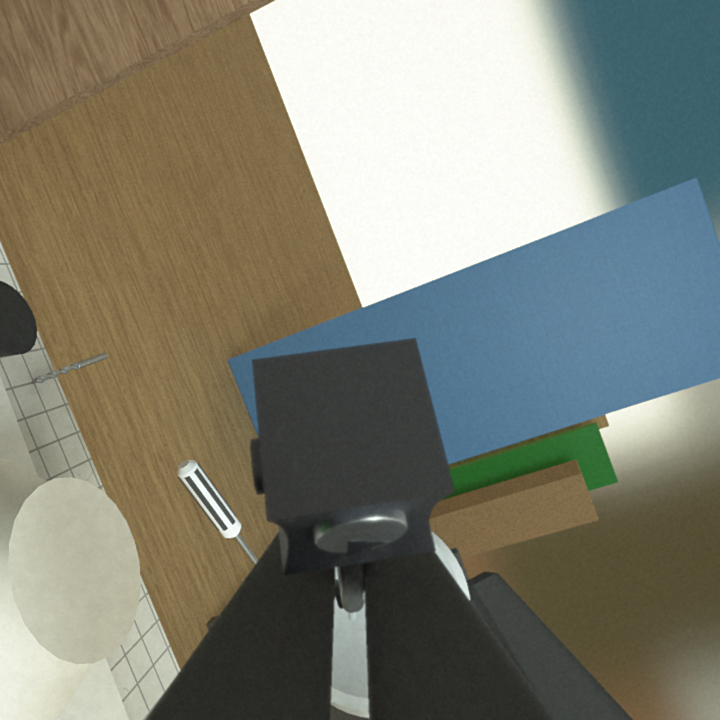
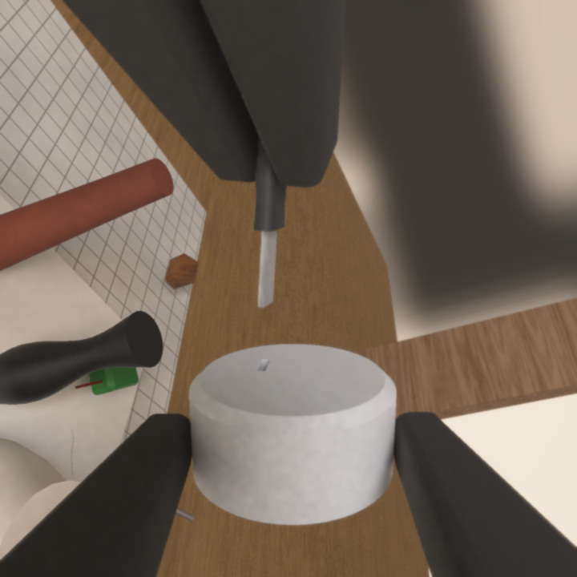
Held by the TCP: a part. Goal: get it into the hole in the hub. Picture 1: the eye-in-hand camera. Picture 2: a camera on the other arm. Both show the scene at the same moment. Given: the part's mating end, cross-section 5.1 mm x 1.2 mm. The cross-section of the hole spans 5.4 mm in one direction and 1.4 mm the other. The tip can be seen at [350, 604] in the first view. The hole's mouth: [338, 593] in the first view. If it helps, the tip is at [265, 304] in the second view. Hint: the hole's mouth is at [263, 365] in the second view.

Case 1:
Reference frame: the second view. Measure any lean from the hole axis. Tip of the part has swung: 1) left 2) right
1

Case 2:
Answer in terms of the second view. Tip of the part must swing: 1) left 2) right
2

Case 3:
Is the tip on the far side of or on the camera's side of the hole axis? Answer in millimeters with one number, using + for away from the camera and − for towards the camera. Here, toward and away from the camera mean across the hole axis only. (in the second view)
-5.4

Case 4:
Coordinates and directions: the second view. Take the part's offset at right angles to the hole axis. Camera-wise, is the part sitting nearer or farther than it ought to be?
nearer

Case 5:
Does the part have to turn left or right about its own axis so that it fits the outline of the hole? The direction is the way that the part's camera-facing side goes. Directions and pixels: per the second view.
right

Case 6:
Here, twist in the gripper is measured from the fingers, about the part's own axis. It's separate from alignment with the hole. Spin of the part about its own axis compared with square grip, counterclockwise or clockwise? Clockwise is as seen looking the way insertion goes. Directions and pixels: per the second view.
counterclockwise
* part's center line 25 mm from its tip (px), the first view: [349, 555]
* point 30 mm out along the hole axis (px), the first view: [321, 543]
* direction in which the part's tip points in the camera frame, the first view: [-0.01, 0.55, 0.84]
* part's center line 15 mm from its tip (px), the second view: [270, 209]
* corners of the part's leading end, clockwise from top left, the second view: [256, 307], [267, 299], [273, 300], [263, 308]
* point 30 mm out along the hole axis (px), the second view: [260, 190]
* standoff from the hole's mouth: 12.5 mm
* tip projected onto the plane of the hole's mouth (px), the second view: [266, 377]
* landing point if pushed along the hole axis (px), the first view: [354, 619]

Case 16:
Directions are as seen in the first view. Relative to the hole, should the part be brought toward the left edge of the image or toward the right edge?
It should be brought toward the left edge.

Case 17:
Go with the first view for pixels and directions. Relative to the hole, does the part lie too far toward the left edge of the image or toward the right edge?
It lies too far toward the right edge.
